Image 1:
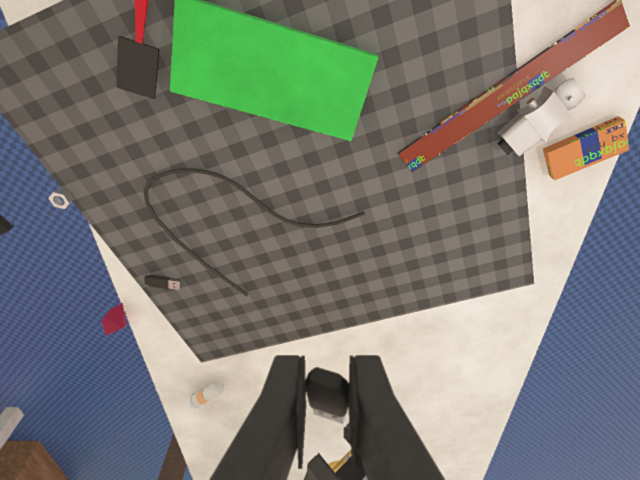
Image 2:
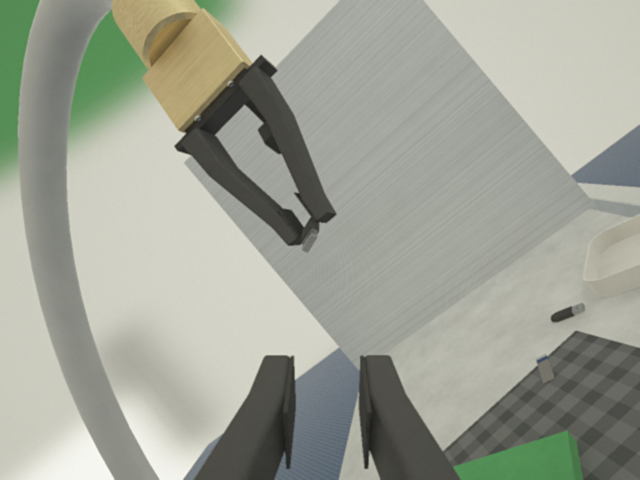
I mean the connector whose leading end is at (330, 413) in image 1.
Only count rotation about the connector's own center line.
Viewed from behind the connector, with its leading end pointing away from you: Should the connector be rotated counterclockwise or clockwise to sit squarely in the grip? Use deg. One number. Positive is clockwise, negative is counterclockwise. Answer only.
-18
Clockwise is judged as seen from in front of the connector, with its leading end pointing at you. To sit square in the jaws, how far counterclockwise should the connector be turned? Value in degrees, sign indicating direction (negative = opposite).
-18
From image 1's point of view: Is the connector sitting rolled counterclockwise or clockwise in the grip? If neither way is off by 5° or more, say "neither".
clockwise
